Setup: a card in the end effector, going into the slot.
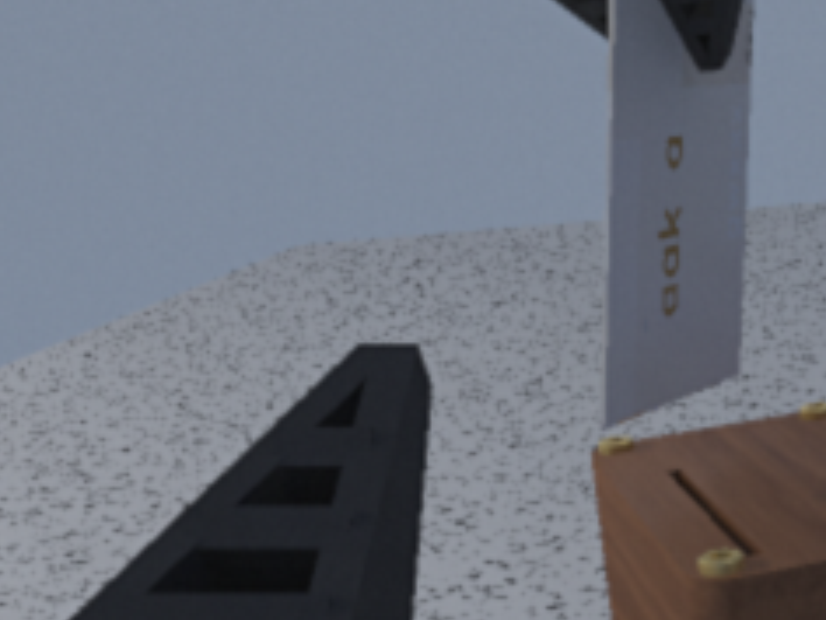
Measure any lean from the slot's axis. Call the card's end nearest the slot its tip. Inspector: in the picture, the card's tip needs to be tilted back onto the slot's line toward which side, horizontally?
Right
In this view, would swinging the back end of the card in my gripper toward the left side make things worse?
No
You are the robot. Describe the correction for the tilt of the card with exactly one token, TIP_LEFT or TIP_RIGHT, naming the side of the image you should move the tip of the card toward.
TIP_RIGHT
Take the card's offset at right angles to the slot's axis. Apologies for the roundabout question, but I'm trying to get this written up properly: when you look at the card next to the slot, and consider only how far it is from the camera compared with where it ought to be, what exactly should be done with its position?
Move it closer to the camera
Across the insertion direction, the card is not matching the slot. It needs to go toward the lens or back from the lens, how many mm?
Toward the lens, 23.4 mm.
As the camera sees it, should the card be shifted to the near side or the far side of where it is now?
the near side
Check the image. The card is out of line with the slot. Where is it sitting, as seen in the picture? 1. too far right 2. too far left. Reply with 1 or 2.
2
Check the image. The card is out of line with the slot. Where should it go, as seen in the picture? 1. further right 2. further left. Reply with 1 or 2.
1
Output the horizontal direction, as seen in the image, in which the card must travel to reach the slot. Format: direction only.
right
